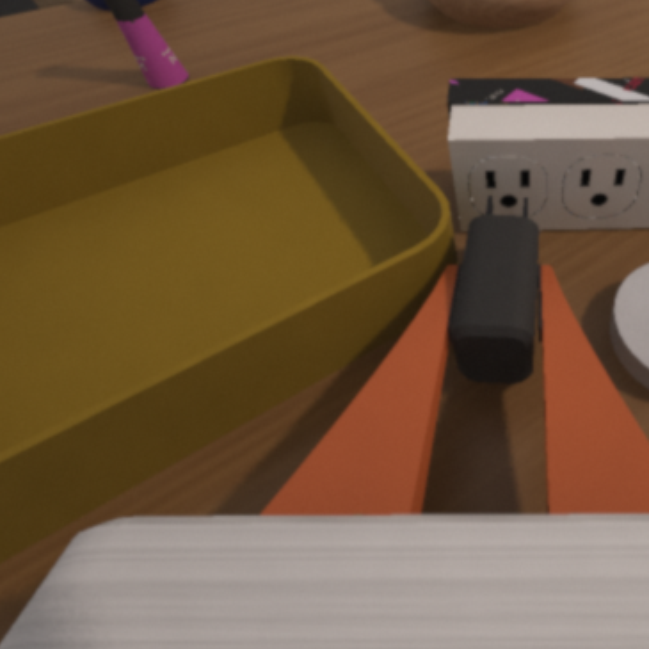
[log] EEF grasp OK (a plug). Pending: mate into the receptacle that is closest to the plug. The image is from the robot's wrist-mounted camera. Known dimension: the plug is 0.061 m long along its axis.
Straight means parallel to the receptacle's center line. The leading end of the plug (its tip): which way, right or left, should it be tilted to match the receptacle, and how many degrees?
Left, 5°
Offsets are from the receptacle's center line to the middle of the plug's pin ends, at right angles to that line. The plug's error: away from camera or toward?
Away from the camera.
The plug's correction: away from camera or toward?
Toward the camera.
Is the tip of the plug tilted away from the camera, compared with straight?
No
